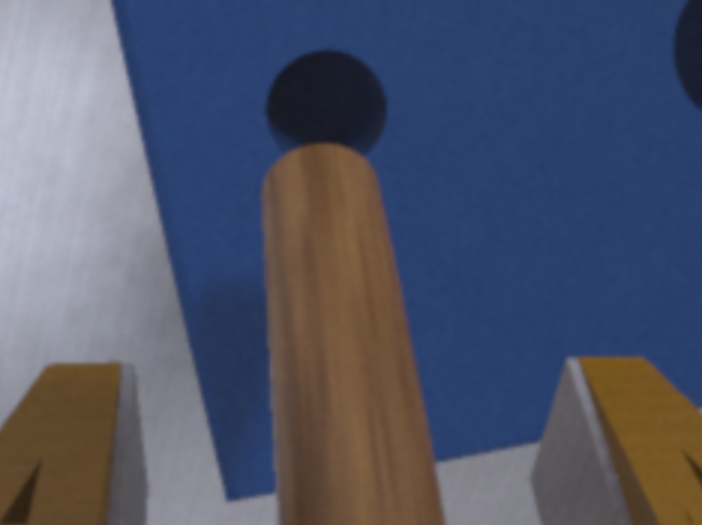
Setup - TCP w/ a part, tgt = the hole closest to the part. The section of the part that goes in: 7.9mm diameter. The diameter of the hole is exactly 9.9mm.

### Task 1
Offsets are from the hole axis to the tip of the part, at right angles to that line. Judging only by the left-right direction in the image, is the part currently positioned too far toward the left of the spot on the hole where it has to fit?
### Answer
Yes
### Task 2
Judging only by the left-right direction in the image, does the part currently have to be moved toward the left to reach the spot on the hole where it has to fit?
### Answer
No
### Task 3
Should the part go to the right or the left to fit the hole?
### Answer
It should go to the right.
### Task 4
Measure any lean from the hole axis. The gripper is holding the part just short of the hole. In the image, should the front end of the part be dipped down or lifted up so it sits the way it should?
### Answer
down
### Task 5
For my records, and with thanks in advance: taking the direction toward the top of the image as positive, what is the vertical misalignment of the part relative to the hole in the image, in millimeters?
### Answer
-3.6 mm
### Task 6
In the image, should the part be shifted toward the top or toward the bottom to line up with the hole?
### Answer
Toward the top
